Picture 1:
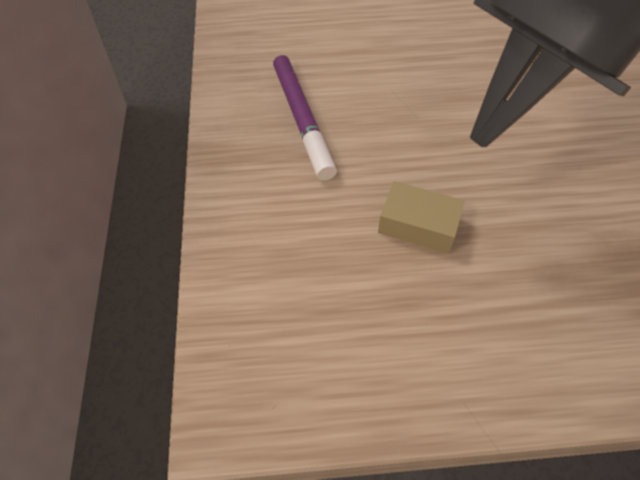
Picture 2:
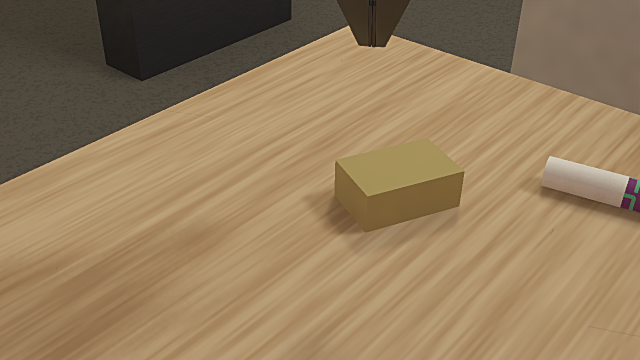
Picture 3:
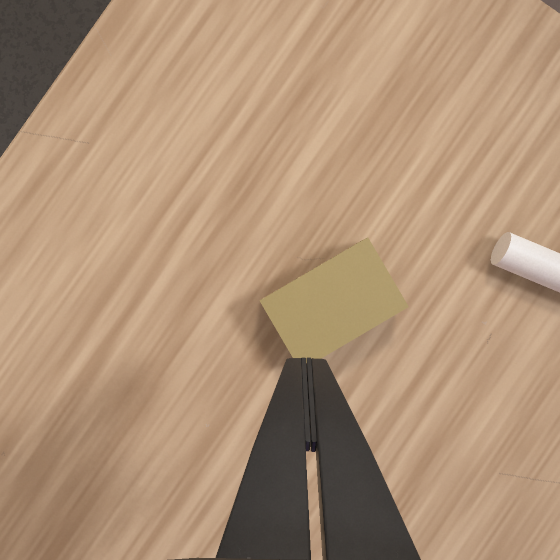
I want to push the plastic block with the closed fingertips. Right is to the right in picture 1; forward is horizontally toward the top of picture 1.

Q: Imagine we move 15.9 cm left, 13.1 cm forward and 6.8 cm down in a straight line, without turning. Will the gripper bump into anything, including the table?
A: No.
